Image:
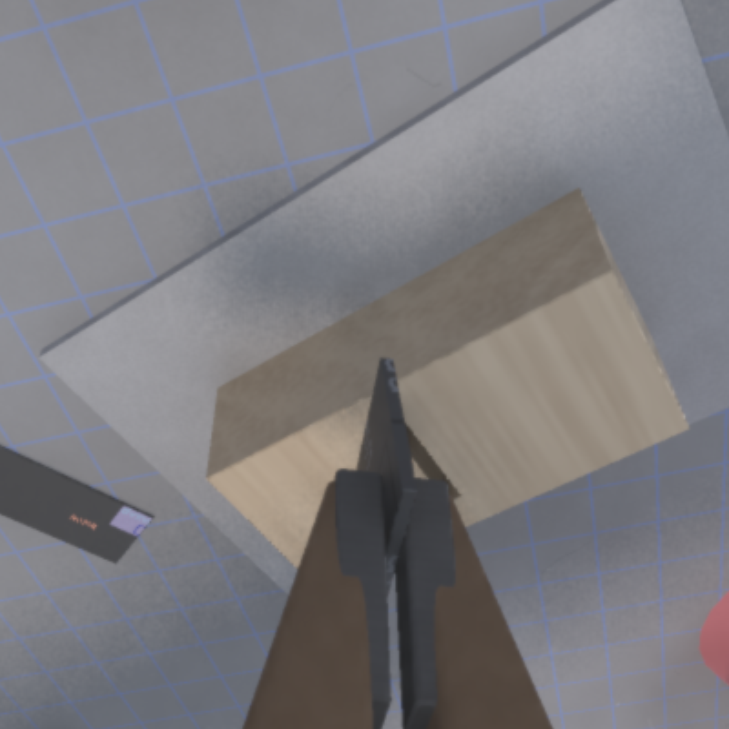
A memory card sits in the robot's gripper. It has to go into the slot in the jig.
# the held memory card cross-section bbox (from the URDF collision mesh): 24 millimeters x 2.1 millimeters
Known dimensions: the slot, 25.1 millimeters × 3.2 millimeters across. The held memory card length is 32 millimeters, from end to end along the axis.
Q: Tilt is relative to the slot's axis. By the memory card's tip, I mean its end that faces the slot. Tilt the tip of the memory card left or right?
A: Right
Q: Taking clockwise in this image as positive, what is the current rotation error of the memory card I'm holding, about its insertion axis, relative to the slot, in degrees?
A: +42°
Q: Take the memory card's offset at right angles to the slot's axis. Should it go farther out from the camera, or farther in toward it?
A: Farther out from the camera, 18 mm.
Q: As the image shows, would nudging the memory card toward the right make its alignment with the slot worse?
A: No
